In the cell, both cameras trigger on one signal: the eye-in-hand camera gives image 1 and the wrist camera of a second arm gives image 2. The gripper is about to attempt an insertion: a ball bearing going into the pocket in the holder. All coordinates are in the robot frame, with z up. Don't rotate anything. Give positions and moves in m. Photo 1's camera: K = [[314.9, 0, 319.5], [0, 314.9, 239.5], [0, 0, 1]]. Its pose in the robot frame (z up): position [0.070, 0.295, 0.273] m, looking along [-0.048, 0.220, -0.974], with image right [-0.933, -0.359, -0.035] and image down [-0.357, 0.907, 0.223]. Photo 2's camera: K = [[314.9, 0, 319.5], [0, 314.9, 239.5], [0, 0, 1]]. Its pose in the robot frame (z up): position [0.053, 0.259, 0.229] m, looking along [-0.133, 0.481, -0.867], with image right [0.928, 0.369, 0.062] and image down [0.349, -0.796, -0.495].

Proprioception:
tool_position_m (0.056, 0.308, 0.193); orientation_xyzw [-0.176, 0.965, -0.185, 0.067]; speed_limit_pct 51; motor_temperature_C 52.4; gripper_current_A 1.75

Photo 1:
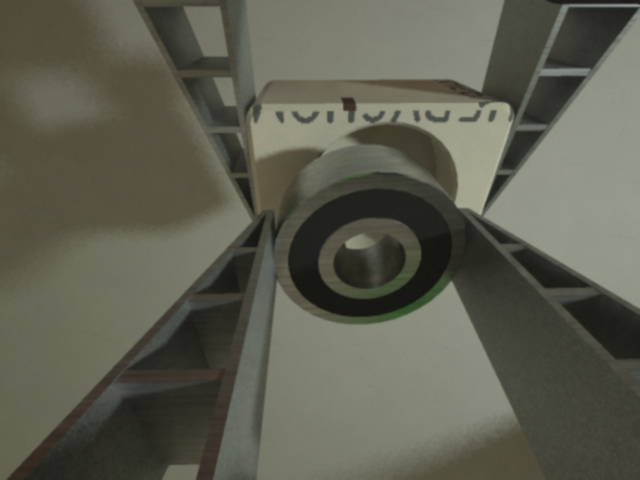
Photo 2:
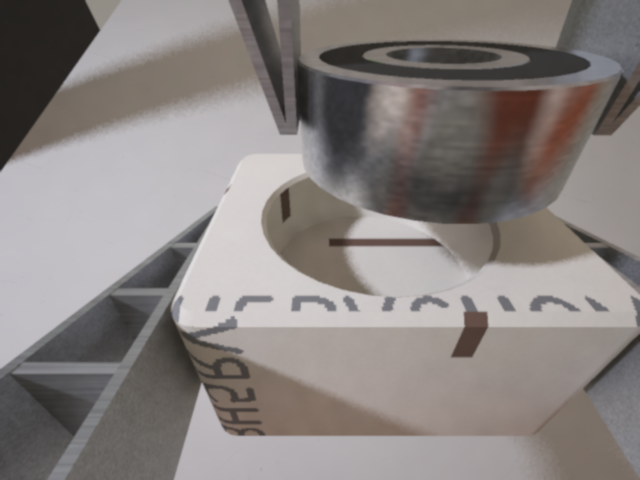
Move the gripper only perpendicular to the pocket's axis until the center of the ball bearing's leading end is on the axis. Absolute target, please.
(0.049, 0.304, 0.193)
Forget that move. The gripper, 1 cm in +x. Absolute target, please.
(0.066, 0.308, 0.193)
